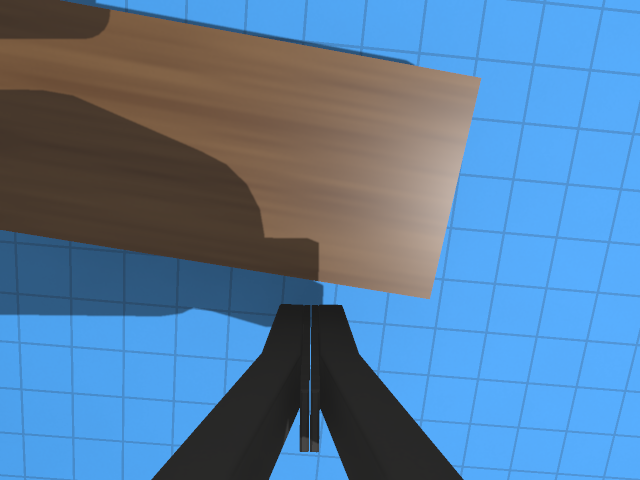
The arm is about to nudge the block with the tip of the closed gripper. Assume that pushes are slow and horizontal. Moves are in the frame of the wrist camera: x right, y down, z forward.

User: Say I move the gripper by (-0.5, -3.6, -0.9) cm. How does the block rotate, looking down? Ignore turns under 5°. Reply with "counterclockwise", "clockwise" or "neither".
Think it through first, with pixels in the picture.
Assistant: The push goes from (310, 327) to (288, 183).
In the picture, it goes mostly up.
The center of mass is at (235, 150).
The push's line passes right of the center of mass.
Pushing up, right of the center of mass, turns it counterclockwise.
Answer: counterclockwise

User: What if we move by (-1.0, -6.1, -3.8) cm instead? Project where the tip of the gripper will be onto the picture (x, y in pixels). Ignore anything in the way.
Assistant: (253, 29)

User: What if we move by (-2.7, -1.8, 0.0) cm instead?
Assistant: (205, 258)
